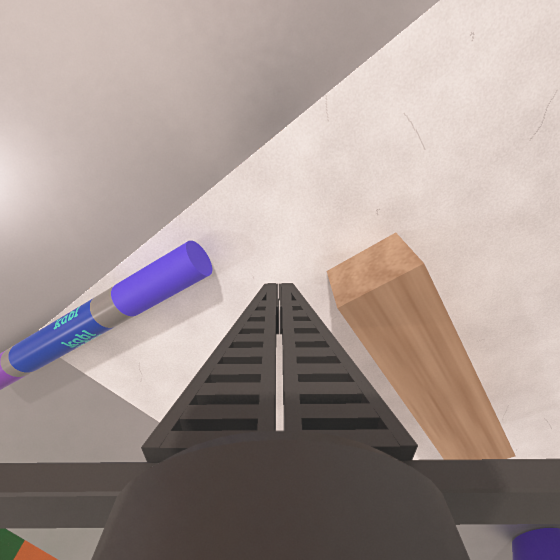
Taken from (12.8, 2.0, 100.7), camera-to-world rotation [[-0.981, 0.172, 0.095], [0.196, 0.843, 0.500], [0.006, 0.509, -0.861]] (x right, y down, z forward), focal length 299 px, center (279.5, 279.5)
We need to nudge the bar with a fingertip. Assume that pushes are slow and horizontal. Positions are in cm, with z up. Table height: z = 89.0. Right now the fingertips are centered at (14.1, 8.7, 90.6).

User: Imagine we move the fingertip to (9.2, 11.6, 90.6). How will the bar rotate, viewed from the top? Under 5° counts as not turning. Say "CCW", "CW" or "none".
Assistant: CW

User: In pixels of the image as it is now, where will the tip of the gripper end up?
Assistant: (400, 332)

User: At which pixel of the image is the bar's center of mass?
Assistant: (429, 371)

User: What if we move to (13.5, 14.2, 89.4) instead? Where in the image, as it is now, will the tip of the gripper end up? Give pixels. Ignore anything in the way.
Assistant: (309, 367)

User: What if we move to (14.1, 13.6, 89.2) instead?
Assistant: (297, 358)

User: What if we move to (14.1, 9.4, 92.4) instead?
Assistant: (282, 339)
